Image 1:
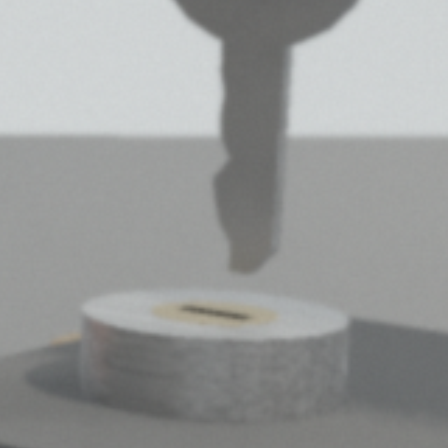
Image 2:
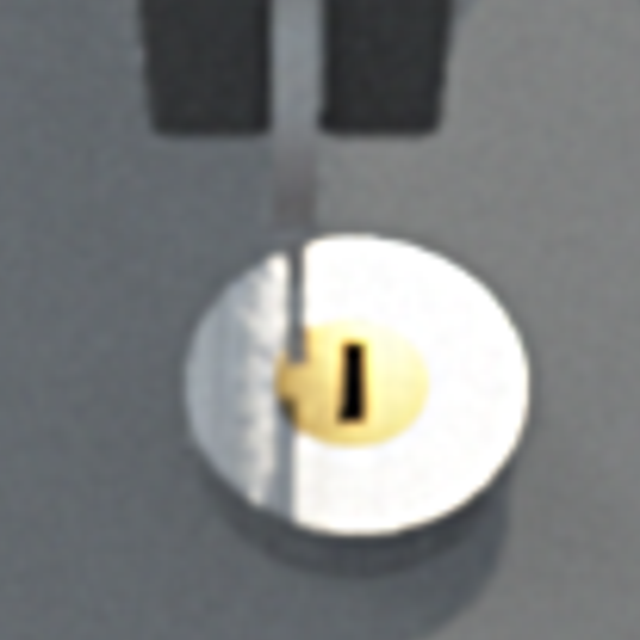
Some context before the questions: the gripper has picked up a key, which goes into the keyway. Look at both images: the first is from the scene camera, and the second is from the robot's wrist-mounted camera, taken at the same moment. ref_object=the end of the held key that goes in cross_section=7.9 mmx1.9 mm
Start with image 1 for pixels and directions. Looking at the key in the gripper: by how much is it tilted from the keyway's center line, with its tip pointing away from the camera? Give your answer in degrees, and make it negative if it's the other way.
0

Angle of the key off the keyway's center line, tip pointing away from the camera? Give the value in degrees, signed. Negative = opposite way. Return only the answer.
0

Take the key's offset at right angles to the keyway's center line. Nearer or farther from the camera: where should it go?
nearer

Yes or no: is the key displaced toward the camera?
No
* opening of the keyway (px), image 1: (214, 313)
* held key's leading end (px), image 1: (242, 272)
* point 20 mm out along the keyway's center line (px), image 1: (223, 129)
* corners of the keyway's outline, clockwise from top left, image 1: (174, 309), (188, 306), (255, 317), (242, 320)
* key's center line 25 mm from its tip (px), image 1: (256, 44)
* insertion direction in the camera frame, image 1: [-0.03, 0.99, 0.16]
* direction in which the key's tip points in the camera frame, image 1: [-0.04, 0.98, 0.17]
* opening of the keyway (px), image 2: (353, 382)
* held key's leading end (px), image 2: (295, 353)
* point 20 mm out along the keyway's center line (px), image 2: (360, 242)
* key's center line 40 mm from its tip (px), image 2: (295, 13)
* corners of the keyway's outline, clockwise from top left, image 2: (340, 338), (371, 339), (367, 426), (336, 424)
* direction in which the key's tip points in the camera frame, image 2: [0.00, 0.39, 0.92]
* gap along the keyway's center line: 4.0 mm
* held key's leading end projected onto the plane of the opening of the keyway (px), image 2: (295, 378)
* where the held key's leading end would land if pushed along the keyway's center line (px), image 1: (240, 307)

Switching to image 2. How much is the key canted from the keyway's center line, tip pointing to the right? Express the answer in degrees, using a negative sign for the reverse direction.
0
